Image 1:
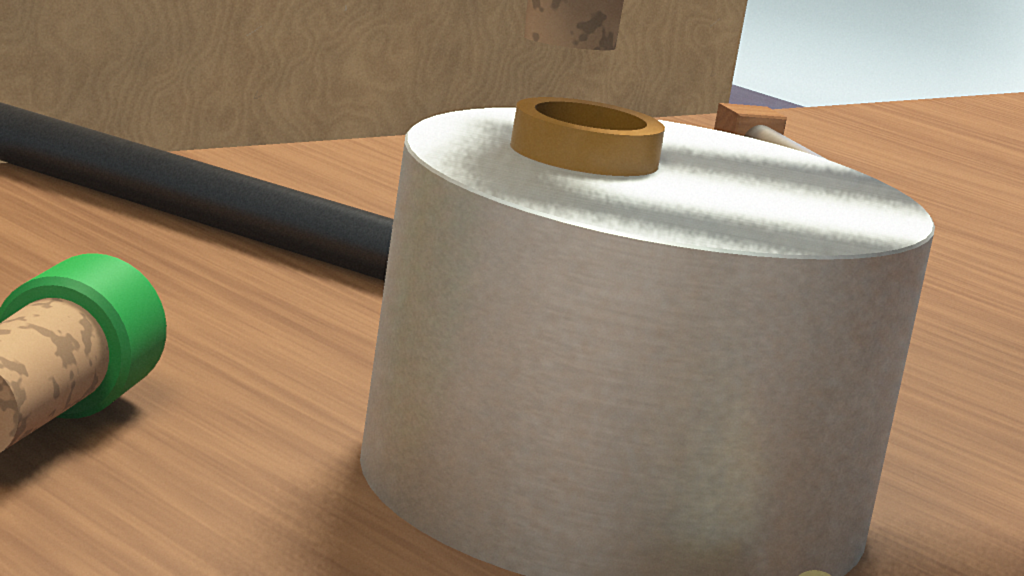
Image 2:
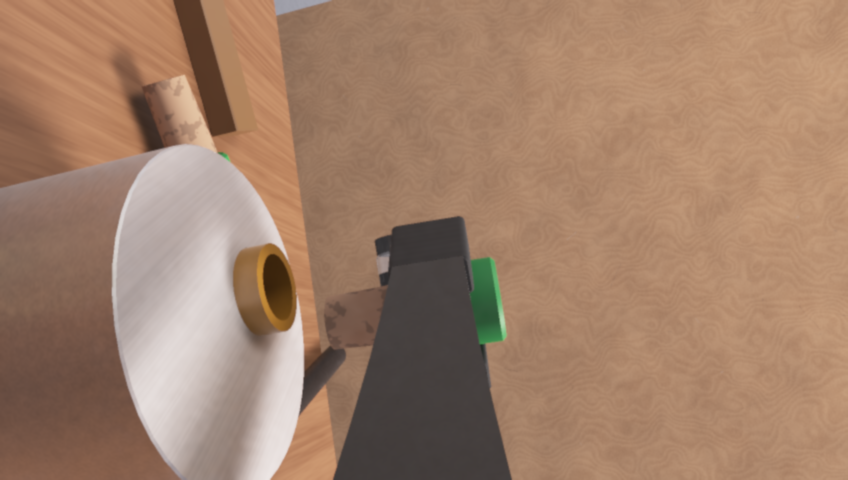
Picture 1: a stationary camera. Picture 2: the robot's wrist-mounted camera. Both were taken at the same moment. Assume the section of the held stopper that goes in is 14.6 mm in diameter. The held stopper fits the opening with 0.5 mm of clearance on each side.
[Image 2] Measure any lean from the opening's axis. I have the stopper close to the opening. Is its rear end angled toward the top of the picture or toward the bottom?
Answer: Bottom
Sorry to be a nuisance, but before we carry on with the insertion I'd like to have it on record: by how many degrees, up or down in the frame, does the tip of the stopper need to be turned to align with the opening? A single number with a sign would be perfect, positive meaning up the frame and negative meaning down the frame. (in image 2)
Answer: -2°
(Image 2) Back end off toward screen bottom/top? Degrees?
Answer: Toward screen bottom, 2°
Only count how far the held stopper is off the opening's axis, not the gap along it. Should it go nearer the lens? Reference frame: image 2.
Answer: Yes
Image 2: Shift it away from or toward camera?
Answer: Toward
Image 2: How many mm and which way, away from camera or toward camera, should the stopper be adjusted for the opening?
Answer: 13 mm toward the camera.
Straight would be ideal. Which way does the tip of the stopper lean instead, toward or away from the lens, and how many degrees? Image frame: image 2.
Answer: Toward the lens, 3°
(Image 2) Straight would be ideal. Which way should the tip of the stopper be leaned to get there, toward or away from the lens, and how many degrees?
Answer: Away from the lens, 3°
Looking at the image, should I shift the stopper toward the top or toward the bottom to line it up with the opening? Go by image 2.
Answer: Shift it toward the top of the image.
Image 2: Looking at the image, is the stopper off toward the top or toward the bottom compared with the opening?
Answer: It's off toward the bottom of the image.
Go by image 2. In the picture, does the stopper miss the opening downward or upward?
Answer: It misses downward in the picture.
